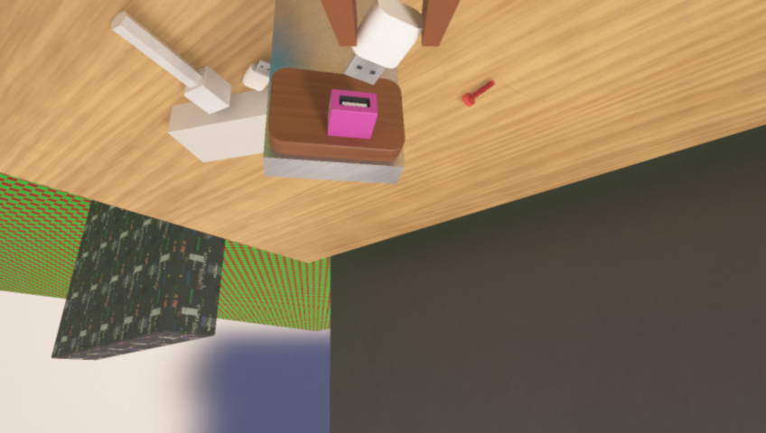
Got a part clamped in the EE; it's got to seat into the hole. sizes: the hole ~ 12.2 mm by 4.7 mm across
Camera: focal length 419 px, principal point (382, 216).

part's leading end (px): (359, 75)
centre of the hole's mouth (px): (354, 101)
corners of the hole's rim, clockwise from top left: (339, 94), (370, 98), (370, 107), (339, 104)
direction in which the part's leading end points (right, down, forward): [-0.48, 0.37, 0.80]
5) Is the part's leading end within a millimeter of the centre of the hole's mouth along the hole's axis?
no
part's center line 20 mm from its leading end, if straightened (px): (368, 32)
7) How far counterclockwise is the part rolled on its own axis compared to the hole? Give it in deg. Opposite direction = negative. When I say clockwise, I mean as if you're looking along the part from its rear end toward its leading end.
-2
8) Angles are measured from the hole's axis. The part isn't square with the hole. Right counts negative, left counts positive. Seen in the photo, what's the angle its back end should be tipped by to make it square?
16°
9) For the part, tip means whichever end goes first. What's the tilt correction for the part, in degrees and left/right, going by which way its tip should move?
16° right
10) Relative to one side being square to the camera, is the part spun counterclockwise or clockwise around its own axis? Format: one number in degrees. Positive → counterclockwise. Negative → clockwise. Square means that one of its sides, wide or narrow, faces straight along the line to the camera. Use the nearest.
24
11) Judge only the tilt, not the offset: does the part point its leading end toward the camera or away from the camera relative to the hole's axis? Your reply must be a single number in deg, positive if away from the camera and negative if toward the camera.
-3
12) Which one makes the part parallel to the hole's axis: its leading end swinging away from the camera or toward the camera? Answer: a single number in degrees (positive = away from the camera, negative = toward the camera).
3
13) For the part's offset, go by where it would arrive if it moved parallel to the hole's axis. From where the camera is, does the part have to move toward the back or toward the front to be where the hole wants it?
front
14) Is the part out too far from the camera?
Yes
